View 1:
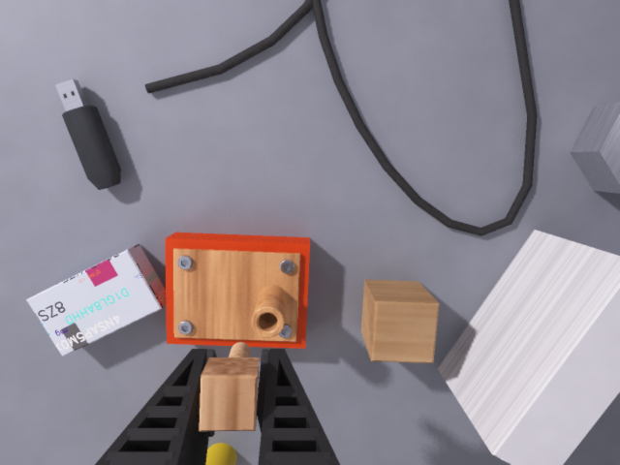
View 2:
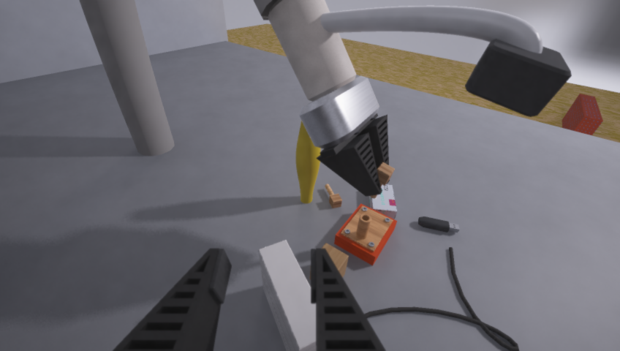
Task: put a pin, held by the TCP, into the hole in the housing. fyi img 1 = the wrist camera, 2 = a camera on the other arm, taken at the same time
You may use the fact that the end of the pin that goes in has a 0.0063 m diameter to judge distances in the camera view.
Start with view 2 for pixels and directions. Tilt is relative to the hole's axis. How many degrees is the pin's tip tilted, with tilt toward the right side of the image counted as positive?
-7.8°
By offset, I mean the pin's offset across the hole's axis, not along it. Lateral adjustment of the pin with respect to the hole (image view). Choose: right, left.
Left
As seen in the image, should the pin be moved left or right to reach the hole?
Left
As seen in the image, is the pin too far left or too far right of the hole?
Too far right
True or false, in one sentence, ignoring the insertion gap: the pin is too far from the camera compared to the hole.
True, it is too far from the camera.
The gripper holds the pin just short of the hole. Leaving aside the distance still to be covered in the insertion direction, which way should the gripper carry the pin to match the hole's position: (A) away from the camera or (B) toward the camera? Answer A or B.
B
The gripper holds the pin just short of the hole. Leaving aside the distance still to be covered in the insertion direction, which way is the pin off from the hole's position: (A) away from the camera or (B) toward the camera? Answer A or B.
A
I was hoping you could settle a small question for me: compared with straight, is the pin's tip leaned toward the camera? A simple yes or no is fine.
No
